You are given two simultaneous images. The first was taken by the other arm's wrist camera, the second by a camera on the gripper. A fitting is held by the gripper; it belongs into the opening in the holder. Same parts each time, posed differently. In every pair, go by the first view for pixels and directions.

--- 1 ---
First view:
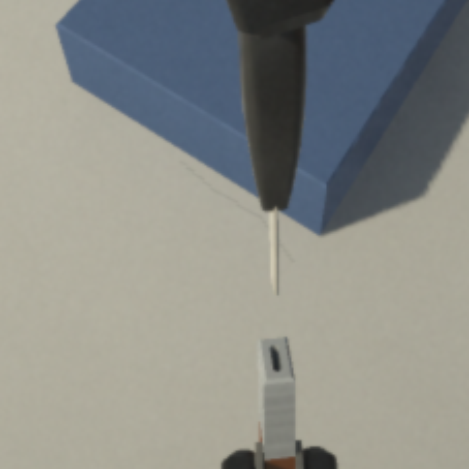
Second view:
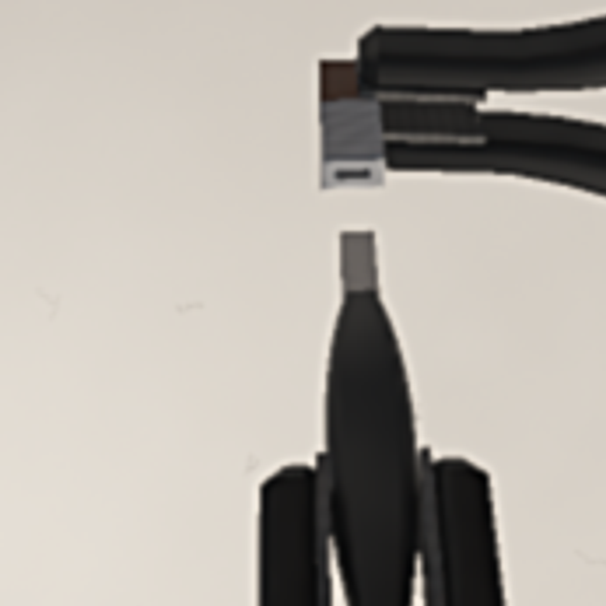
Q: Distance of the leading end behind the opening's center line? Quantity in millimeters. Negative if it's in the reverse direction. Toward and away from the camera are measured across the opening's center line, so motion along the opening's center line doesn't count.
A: 0
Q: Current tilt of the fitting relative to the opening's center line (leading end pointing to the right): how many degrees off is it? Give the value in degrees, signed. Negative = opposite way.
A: 0
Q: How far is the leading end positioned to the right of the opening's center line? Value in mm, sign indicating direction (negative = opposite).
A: 0
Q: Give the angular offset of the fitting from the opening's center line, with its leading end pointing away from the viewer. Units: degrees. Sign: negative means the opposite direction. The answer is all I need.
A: 0

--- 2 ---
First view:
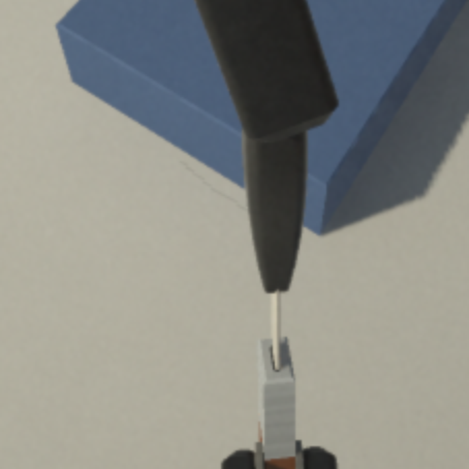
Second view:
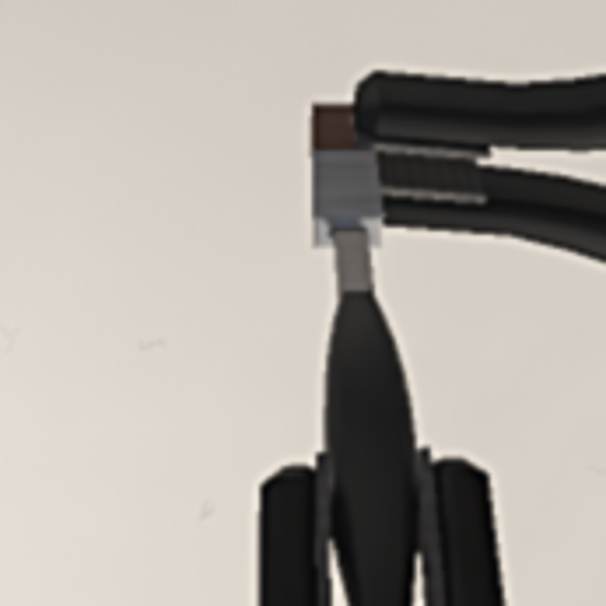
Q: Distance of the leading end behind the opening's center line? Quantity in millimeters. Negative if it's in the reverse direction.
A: 0
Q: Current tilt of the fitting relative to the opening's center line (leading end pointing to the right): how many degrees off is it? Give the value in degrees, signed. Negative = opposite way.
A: 0
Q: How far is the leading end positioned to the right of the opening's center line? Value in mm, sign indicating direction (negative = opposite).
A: 0
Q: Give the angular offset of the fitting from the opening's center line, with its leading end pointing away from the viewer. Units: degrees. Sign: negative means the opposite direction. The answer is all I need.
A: 1

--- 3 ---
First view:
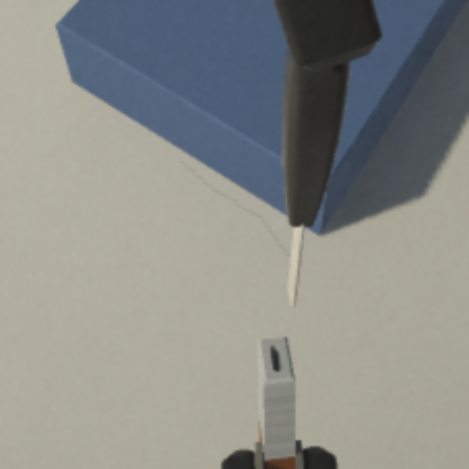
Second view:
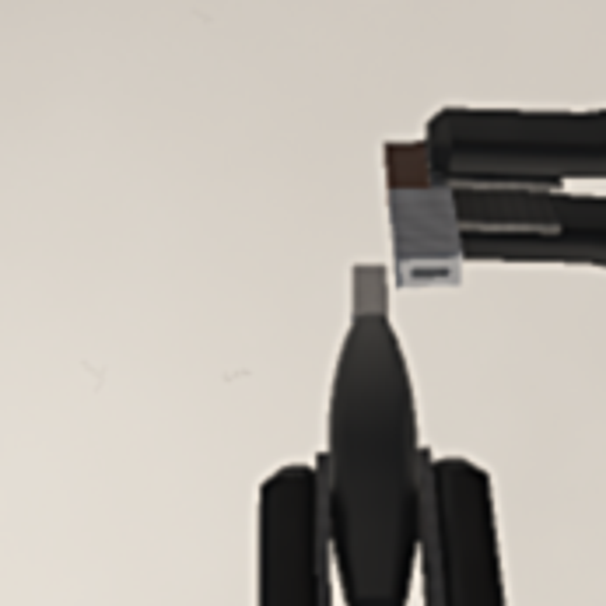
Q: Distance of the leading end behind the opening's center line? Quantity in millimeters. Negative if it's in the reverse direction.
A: 7
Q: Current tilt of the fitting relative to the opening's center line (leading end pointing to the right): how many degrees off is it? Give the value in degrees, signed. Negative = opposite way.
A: -5
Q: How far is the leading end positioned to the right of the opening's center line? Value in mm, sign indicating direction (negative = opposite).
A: 2
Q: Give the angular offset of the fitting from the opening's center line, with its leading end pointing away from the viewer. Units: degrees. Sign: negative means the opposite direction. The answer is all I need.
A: -2
